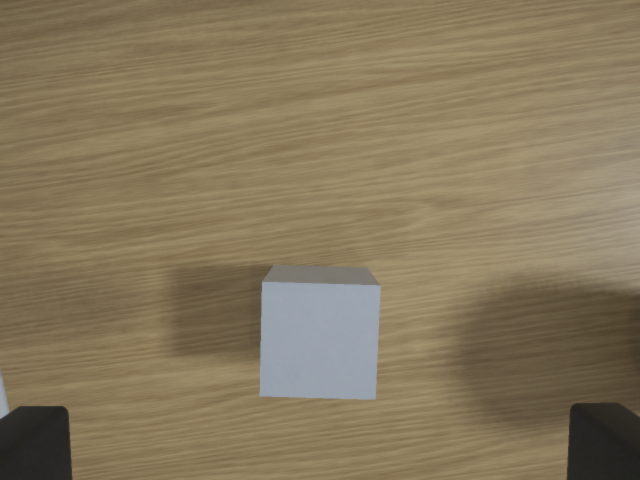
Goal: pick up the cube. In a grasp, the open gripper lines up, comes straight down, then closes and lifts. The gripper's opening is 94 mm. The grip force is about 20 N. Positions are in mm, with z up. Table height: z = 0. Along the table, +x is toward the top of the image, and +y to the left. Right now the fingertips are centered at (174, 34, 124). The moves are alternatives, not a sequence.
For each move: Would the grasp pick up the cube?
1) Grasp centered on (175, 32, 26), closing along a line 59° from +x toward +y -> Yes.
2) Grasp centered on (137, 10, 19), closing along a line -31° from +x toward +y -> No.
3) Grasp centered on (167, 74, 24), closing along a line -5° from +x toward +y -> No.
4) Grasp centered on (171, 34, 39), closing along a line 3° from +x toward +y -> Yes.
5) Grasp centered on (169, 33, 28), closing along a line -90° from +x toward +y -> Yes.
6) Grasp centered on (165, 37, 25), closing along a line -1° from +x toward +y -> Yes.
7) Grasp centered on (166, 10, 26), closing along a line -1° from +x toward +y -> Yes.
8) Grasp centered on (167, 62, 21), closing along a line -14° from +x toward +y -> No.
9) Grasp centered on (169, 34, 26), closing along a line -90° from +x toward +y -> Yes.
